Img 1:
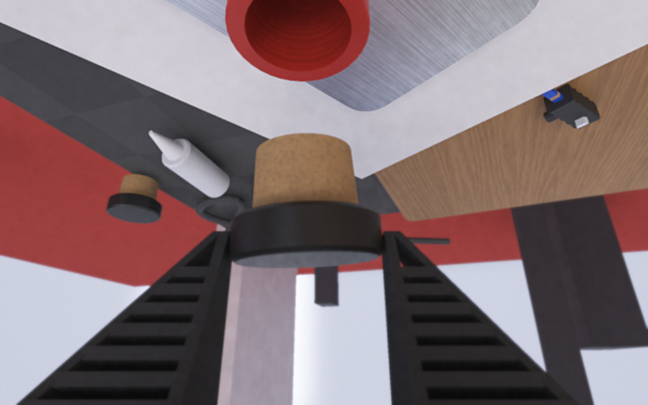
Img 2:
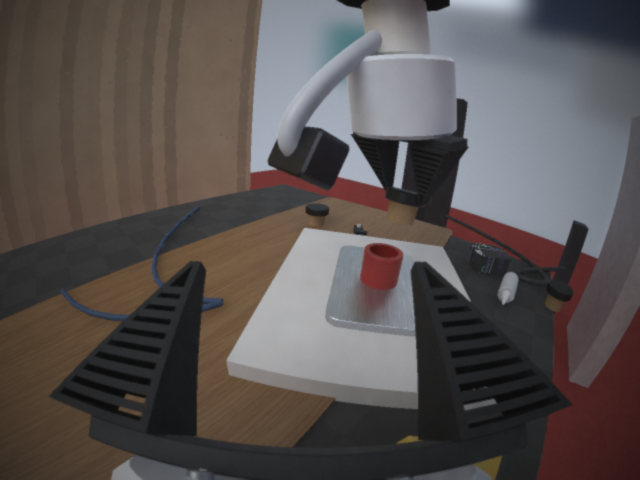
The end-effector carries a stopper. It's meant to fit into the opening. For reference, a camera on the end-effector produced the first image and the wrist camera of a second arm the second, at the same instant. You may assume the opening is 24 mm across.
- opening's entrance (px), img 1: (298, 32)
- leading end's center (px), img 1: (304, 153)
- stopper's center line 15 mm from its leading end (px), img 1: (306, 216)
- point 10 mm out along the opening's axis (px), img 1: (297, 67)
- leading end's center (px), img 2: (399, 221)
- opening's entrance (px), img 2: (384, 250)
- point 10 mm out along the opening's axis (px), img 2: (386, 239)
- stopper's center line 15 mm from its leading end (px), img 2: (404, 203)
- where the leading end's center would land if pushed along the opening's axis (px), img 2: (394, 247)
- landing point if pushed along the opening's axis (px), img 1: (306, 75)
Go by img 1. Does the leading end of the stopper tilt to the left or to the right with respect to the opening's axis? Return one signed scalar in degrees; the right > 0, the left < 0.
-3
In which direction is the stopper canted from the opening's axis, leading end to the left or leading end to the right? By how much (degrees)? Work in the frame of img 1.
3° left
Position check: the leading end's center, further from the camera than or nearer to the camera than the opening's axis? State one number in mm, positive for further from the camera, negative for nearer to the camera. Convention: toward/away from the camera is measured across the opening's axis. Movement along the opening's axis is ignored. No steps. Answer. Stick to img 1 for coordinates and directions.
13.4
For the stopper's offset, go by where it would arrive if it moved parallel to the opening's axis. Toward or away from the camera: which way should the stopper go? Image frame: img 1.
Toward the camera
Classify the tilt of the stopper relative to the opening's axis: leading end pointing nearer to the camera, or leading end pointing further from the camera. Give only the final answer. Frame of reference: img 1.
nearer
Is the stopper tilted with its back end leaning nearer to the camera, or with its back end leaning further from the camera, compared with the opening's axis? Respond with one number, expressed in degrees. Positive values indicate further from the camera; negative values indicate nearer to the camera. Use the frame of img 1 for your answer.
8
